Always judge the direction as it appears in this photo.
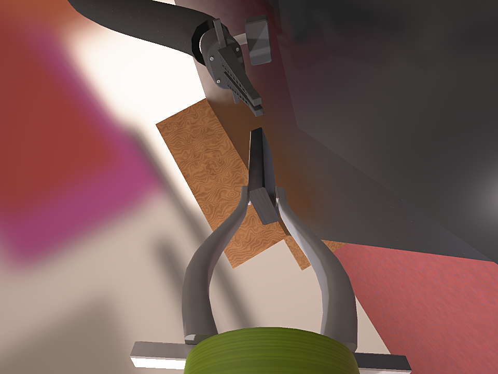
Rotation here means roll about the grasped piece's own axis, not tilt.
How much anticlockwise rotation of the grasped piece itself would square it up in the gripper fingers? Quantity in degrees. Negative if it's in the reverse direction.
-25
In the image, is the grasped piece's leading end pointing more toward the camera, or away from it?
away
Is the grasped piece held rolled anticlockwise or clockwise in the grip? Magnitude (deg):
25 degrees anticlockwise
